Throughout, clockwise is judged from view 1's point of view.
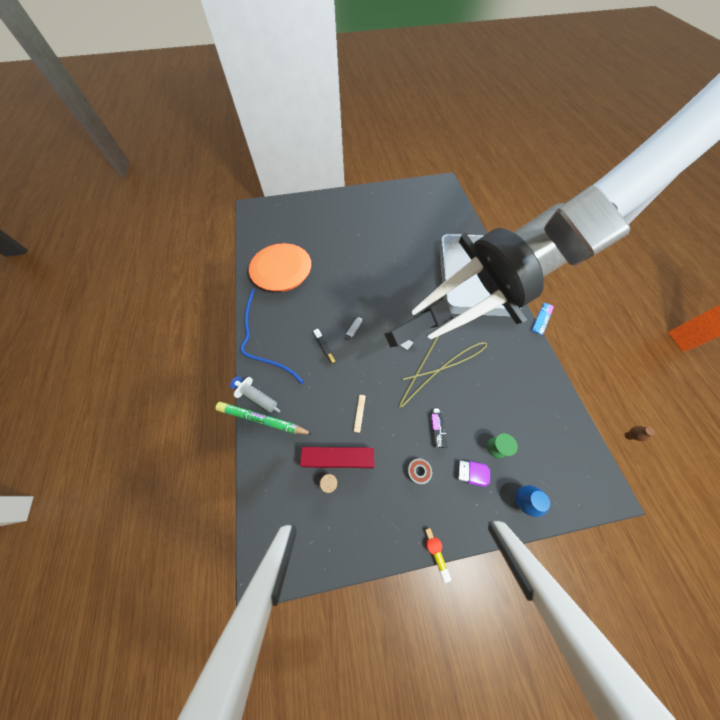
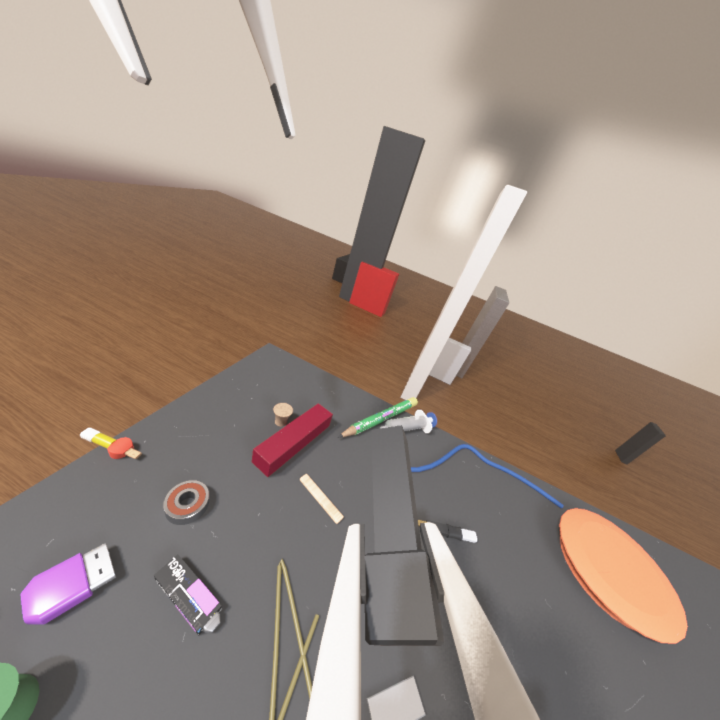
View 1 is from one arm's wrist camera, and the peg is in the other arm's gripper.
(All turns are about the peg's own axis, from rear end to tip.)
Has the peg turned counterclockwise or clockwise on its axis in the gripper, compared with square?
clockwise
